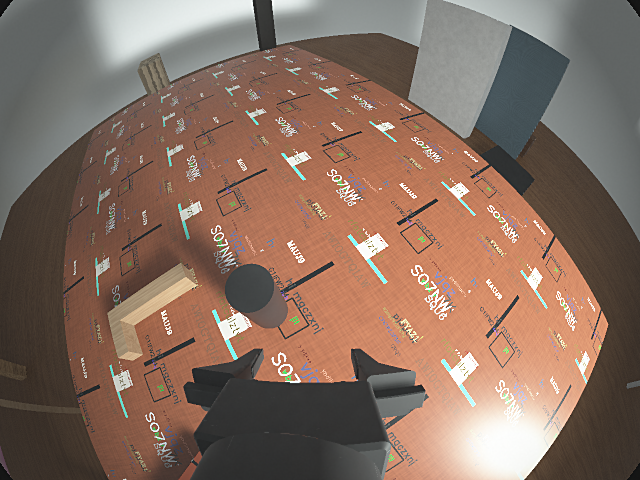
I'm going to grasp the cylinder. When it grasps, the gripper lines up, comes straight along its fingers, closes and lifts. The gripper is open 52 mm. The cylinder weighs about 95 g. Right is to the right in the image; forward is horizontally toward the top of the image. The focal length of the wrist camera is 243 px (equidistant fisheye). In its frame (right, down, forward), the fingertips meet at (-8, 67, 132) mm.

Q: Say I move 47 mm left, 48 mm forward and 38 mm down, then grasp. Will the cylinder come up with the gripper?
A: Yes.

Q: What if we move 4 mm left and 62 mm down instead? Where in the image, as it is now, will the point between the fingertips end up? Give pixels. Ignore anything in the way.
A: (307, 357)

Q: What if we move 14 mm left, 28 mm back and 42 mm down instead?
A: (291, 391)

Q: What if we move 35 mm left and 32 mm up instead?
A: (230, 346)

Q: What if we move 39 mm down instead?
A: (310, 356)
